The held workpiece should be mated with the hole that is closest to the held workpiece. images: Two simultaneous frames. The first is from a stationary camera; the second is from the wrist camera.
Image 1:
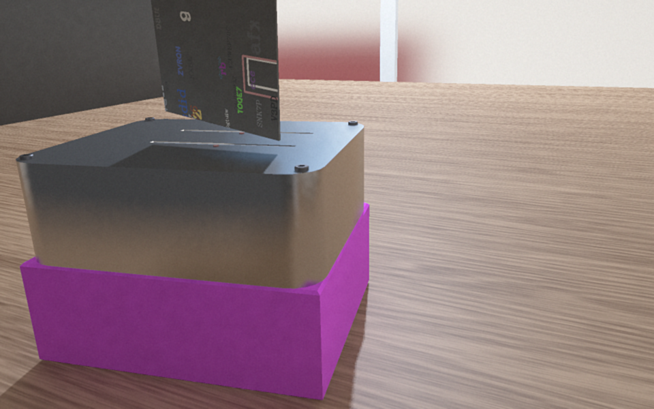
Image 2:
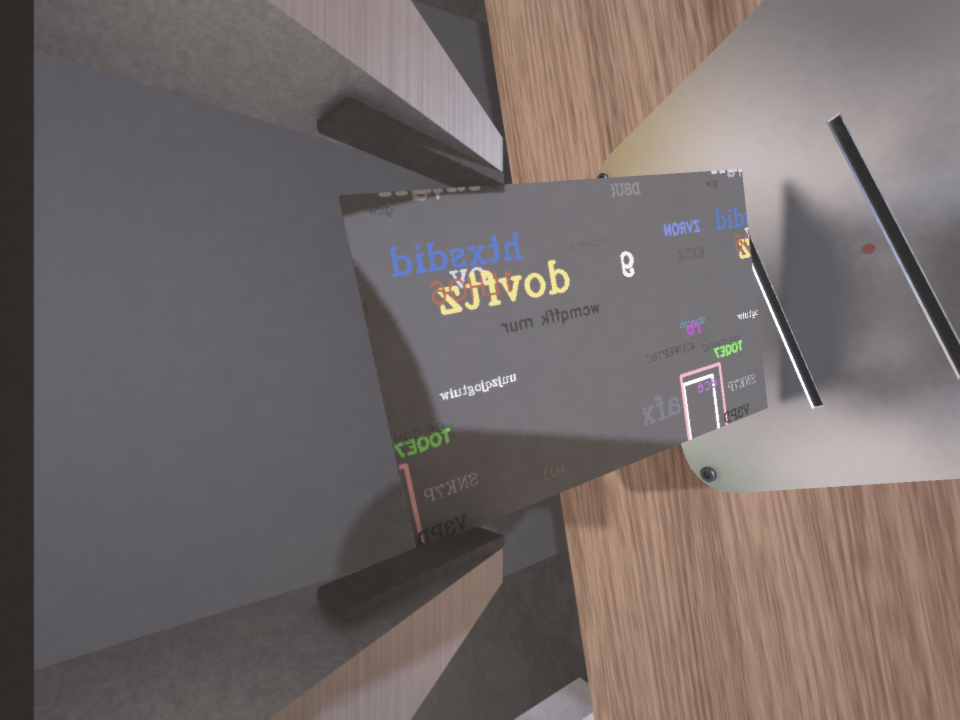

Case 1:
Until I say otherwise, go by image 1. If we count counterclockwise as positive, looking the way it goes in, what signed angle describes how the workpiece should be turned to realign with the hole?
19.3°

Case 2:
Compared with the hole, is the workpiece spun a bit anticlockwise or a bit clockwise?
clockwise

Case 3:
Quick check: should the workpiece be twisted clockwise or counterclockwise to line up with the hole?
counterclockwise

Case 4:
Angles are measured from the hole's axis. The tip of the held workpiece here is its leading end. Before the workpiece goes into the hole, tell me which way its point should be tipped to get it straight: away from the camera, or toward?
Toward

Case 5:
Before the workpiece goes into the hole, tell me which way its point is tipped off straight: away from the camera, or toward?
Away

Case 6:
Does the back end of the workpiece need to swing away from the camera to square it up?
Yes
